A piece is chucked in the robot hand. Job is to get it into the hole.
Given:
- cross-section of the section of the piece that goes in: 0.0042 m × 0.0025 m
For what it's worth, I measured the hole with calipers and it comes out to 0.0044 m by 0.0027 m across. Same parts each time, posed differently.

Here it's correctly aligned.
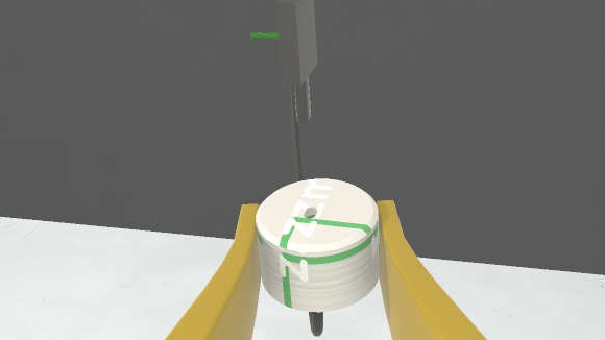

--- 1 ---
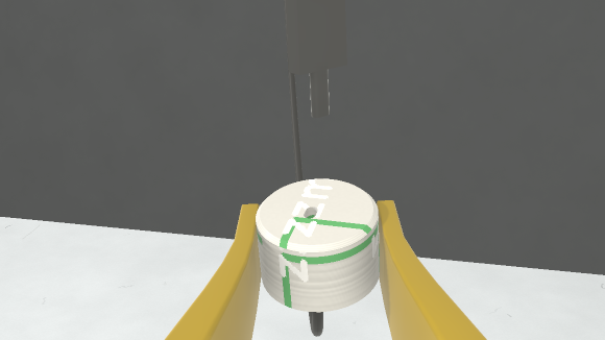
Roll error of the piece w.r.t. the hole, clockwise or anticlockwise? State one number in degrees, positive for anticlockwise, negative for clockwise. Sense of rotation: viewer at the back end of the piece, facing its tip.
-37
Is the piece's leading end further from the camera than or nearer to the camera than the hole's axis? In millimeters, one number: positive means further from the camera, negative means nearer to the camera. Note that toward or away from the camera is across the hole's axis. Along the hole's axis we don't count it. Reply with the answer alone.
1
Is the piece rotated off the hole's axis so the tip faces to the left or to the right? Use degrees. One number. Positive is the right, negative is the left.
-1
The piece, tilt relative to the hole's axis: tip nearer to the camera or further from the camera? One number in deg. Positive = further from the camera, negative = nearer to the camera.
-9
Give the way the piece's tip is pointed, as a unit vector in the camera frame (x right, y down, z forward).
[0.04, 0.98, 0.18]
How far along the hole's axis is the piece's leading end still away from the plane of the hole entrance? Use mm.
23 mm

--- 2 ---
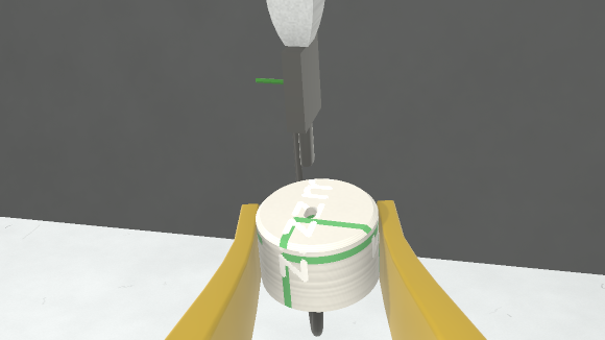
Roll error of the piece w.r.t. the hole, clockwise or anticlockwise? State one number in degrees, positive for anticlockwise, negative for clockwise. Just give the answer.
0
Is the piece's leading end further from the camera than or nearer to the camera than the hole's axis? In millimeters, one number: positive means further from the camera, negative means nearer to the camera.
-2
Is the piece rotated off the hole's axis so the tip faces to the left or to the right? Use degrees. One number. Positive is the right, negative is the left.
0
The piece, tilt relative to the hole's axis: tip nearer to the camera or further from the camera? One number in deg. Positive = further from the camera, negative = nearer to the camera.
0
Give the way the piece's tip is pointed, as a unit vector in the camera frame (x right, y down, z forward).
[0.05, 0.94, 0.33]
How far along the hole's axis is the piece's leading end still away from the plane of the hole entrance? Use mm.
13 mm
